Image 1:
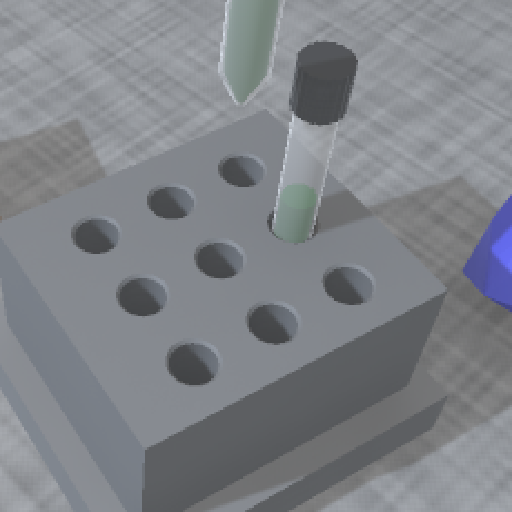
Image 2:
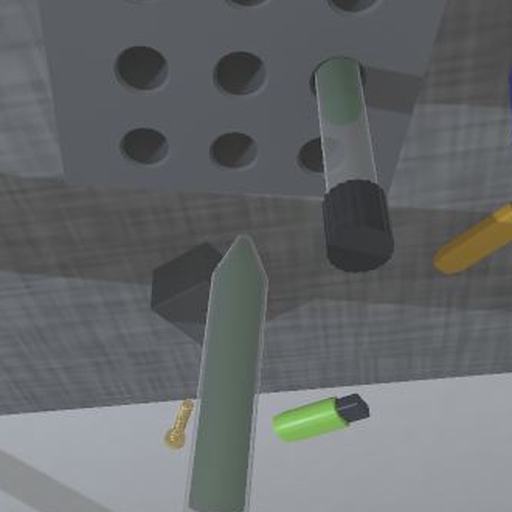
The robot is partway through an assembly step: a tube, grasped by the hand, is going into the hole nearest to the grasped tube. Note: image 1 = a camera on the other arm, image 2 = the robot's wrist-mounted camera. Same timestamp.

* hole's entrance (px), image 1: (220, 258)
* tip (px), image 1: (240, 101)
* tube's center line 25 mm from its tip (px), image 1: (253, 13)
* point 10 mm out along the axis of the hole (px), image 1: (223, 231)
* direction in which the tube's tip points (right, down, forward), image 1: [0.03, 0.51, 0.86]
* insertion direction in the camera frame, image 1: [0.02, 0.63, 0.78]
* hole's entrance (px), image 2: (241, 76)
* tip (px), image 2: (244, 238)
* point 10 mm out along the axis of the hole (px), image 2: (241, 103)
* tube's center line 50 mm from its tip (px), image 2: (217, 494)
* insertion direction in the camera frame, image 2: [0.00, -0.81, 0.59]
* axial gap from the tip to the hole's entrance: 51 mm
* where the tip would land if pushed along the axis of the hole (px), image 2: (242, 75)
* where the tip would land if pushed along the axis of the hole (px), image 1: (220, 257)
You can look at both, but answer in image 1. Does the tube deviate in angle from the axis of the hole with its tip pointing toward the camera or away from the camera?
away
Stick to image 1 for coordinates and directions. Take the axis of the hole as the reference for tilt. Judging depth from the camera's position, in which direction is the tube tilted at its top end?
Toward the camera's position
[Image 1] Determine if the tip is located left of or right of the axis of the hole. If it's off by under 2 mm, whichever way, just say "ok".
ok
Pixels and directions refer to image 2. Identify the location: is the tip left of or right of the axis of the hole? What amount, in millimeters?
0 mm
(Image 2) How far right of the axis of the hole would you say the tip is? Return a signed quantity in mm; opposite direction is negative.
0
